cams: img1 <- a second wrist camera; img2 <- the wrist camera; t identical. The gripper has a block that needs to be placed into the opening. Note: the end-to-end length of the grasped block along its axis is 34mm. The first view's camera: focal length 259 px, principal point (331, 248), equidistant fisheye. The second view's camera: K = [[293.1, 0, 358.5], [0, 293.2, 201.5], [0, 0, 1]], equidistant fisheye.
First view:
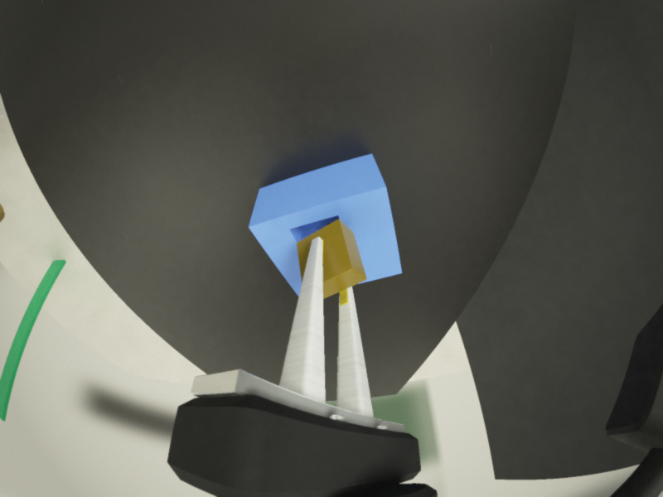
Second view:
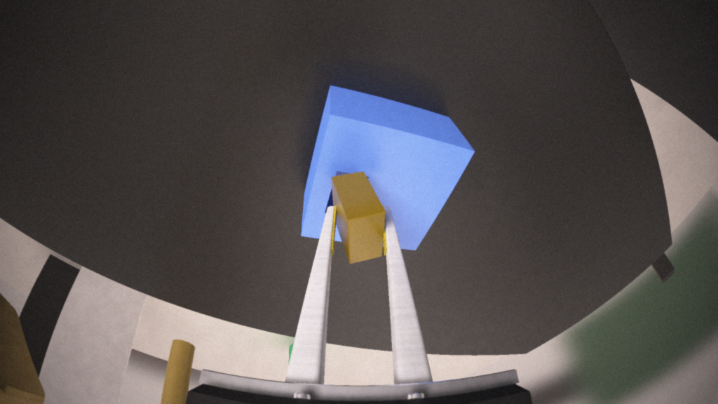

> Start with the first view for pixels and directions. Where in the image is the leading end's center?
(324, 236)

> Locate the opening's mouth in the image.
(318, 232)

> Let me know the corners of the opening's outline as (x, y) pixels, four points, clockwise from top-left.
(289, 229), (338, 215), (346, 236), (300, 248)

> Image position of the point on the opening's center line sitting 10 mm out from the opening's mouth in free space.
(318, 243)

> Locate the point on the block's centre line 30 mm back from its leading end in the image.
(333, 279)

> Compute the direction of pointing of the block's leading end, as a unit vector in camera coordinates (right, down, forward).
[-0.18, -0.81, 0.56]

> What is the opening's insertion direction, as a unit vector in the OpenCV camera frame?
[-0.05, -0.71, 0.70]

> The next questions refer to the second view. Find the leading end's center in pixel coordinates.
(348, 196)

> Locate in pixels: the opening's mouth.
(345, 195)

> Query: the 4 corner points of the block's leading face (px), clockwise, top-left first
(331, 176), (362, 171), (362, 213), (335, 218)

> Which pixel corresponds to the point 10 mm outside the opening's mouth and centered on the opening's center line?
(346, 207)

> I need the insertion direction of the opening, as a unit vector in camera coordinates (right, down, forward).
[-0.09, -0.66, 0.75]

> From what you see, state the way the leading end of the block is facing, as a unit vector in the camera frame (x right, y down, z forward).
[-0.29, -0.62, 0.73]

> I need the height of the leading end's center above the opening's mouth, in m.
0.0055 m

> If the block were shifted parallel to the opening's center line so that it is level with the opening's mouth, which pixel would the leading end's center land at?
(347, 190)

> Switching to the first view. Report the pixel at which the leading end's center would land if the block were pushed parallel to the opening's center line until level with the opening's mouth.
(324, 230)

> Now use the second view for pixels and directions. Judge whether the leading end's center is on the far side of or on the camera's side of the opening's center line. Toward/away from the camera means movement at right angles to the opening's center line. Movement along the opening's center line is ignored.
Camera's side

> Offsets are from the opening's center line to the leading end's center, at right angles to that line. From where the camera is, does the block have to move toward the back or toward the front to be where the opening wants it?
back

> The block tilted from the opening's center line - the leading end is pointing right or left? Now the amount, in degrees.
Left, 12°

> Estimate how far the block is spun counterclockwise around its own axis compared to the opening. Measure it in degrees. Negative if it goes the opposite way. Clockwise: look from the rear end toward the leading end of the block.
16

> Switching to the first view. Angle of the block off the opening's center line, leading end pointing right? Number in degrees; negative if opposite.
-7

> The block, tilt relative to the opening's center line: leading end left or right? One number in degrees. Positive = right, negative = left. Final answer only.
-7
